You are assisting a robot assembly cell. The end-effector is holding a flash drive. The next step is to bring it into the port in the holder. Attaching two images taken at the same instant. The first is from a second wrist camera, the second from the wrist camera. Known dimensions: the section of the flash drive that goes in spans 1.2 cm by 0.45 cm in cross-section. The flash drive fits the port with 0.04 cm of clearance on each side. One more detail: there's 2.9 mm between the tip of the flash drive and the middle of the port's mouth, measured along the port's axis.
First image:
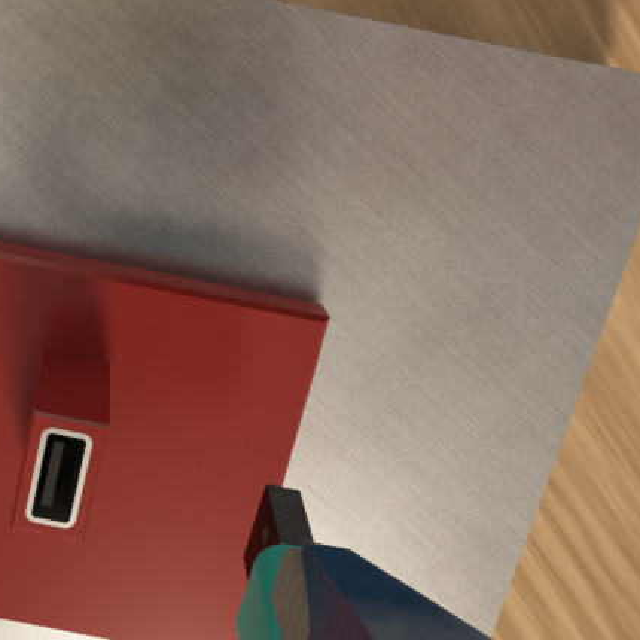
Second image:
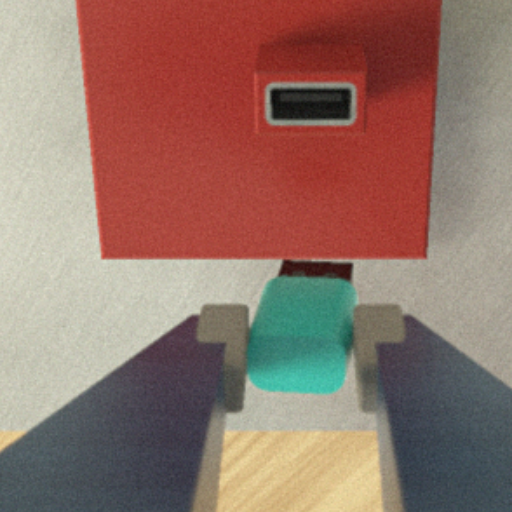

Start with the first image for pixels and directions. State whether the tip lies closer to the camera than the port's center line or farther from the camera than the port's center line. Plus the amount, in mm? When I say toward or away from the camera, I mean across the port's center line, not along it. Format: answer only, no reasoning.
7.0 mm farther

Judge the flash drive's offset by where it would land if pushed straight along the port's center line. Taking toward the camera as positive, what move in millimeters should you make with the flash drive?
7.0 mm

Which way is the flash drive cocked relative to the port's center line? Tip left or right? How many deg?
2° right

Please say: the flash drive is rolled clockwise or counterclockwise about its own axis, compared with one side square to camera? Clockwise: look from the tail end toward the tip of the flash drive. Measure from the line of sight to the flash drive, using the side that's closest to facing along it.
clockwise

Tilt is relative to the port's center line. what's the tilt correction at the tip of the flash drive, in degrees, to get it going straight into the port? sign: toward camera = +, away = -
-6°
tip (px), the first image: (271, 523)
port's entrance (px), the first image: (58, 478)
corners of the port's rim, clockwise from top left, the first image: (47, 431), (87, 439), (69, 523), (30, 516)
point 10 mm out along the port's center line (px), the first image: (54, 523)
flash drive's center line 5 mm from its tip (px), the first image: (276, 551)
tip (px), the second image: (318, 272)
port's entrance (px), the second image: (310, 104)
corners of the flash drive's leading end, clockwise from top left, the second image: (282, 258), (354, 262), (353, 286), (282, 283)
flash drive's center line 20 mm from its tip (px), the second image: (304, 327)
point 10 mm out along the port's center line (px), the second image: (311, 121)
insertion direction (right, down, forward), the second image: [0.00, -0.45, 0.89]
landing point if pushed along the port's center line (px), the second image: (317, 265)
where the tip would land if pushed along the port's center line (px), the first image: (267, 510)

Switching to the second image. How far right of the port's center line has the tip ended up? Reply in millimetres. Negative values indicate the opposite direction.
+0.7

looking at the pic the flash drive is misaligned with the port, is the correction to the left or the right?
to the left
